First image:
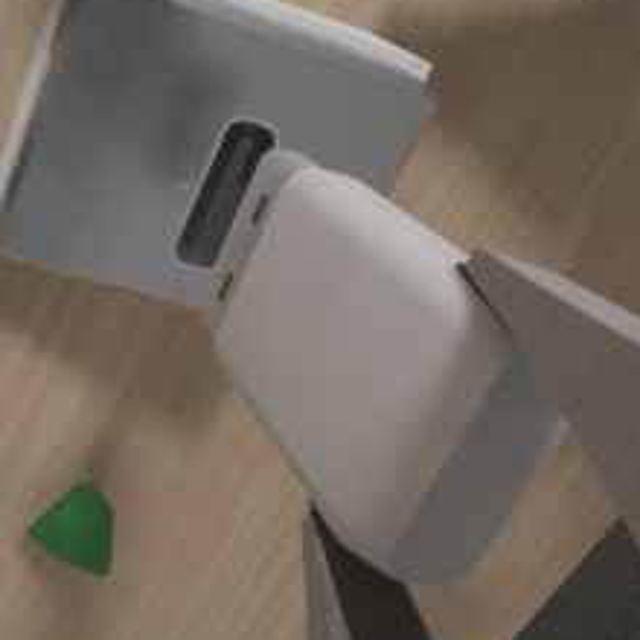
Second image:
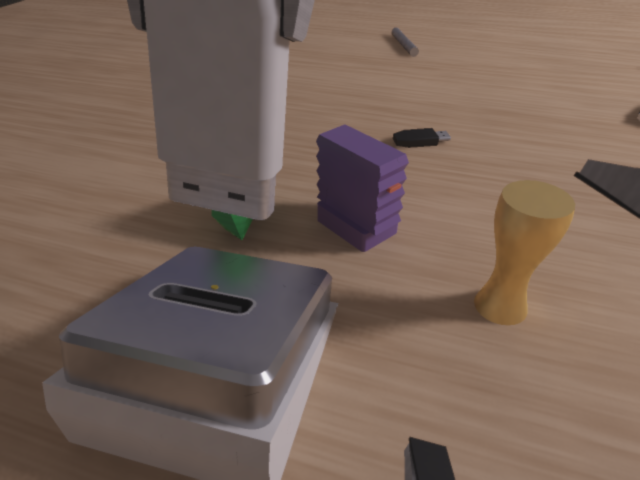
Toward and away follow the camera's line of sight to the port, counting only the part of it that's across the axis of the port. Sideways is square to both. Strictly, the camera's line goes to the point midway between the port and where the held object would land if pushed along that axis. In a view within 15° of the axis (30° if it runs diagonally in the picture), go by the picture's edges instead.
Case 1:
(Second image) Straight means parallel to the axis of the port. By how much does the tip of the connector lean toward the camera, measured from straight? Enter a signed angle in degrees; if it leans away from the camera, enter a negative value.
-11°
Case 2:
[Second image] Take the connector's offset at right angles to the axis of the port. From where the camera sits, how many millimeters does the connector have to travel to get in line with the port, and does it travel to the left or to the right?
5 mm, to the left
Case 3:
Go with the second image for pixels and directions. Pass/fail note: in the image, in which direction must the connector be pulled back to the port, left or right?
Left
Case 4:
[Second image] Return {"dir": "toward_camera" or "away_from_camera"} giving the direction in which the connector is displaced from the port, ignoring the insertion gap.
{"dir": "away_from_camera"}
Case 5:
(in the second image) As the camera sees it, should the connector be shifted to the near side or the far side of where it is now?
the near side
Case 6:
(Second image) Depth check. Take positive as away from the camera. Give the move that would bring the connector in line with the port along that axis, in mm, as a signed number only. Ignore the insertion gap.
-1
